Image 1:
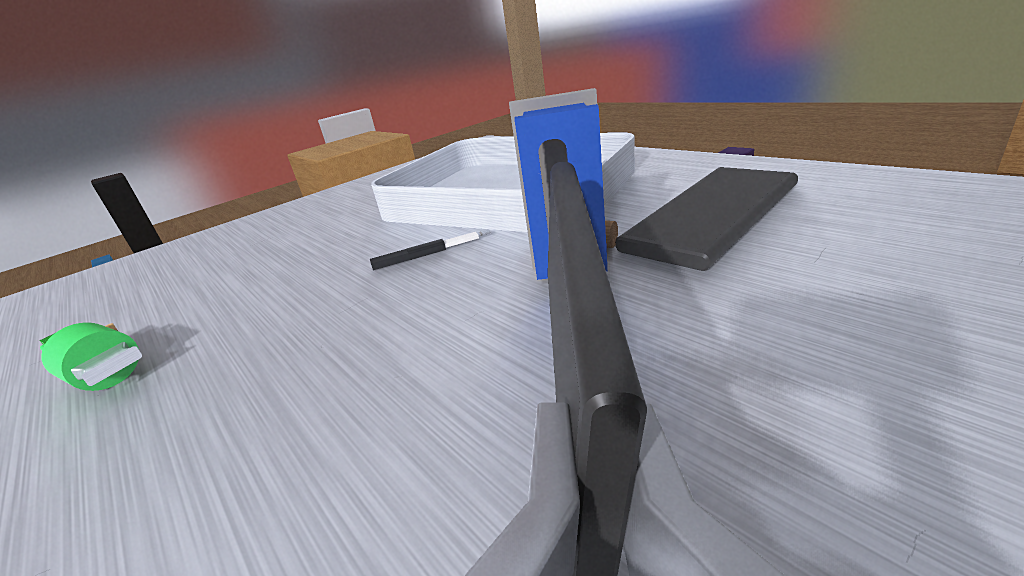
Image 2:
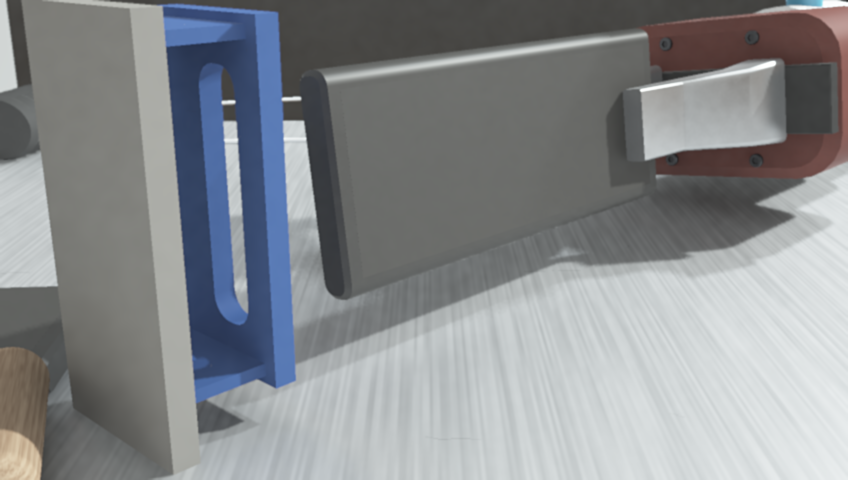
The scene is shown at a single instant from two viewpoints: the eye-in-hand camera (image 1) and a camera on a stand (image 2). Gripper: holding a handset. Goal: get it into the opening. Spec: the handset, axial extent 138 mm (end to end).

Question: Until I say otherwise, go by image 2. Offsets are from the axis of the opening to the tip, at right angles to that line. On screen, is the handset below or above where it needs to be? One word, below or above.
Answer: below
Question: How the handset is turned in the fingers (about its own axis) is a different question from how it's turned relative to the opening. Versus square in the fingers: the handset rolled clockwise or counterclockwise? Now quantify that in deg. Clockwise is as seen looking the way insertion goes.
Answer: 0°
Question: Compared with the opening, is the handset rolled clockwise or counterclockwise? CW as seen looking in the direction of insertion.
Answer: clockwise
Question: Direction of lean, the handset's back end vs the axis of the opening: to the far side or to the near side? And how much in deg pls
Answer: 0°
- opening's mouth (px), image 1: (558, 201)
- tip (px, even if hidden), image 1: (560, 224)
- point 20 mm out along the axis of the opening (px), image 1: (560, 217)
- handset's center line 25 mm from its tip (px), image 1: (564, 249)
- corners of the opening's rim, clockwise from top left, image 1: (537, 141), (565, 137), (576, 254), (551, 258)
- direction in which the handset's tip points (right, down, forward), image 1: [0.03, -0.50, 0.87]
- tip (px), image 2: (322, 188)
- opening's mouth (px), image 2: (244, 193)
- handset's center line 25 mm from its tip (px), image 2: (397, 170)
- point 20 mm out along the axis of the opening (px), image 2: (314, 177)
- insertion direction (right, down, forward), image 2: [-0.70, 0.22, -0.68]
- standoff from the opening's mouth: 2.2 cm
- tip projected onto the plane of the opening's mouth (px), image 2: (247, 206)
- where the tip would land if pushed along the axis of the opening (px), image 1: (557, 207)
